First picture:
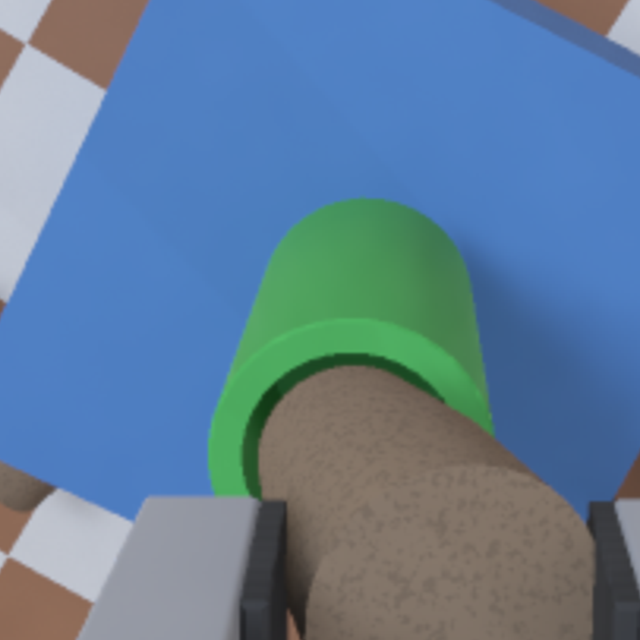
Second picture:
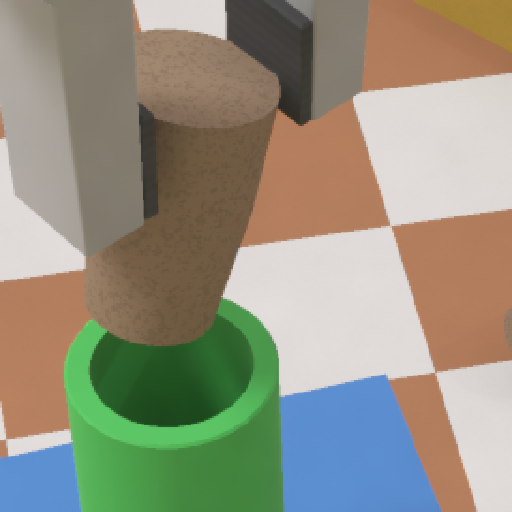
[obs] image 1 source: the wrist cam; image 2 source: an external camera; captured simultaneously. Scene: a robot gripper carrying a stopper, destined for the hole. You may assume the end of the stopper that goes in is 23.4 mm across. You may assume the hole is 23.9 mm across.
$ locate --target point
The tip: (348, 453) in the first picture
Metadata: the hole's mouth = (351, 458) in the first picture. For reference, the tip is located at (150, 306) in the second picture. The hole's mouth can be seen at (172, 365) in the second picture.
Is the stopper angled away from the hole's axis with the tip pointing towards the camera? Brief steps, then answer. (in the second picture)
If it were straight, the stopper would be seen about 44° from end-on
It's seen about 54° from end-on
Its tail end leans 54 - 44 = 10° away from the camera, so its tip points towards the camera
Final answer: yes
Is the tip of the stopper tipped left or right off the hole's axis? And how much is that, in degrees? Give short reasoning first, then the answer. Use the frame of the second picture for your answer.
Tip at (150, 306)
30 mm back along its center line: (180, 133)
If it were straight, that would be at (137, 154)
The difference has a component of 44.7 px right
At about 7.39 px/mm, that's 44.7 / 7.39 = 6.0 mm
Its tail end leans asin(6.0 / 30) = 12° that way, so its tip points left
Final answer: left, 12°
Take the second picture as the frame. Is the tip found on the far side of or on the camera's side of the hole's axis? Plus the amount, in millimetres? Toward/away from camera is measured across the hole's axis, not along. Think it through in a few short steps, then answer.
The second picture: tip at (150, 306), hole at (172, 365)
The first picture: tip at (348, 453), hole at (351, 458)
Let g be the gap along the axis, d the offset away from the second picture's camera, and s the offset to the right in the second picture
s ≈ -2.4 mm
In the second picture it looks 8.8 mm out along the axis: 0.67 g + 0.74 d = 8.8
In the first picture it looks -0.5 mm out along the axis: 0.34 g - 0.8 d + 0.48 s = -0.5
Solving: g = 9.6 mm, d = 3.2 mm
Final answer: far side, 3.2 mm
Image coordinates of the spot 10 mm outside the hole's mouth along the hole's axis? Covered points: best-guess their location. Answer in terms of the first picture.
(348, 492)
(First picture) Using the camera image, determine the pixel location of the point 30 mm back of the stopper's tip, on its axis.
(427, 569)
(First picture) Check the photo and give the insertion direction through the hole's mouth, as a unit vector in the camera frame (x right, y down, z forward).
[-0.01, -0.22, 0.98]
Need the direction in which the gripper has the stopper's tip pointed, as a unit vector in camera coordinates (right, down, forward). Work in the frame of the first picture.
[-0.26, -0.20, 0.94]
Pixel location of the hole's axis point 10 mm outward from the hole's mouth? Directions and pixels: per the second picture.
(168, 318)
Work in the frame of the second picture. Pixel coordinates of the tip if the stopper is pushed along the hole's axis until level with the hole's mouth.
(154, 350)
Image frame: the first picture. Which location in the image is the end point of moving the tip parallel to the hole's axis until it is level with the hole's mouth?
(351, 423)
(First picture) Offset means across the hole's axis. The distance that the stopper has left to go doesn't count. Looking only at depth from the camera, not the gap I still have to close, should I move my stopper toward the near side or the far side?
Toward the far side.
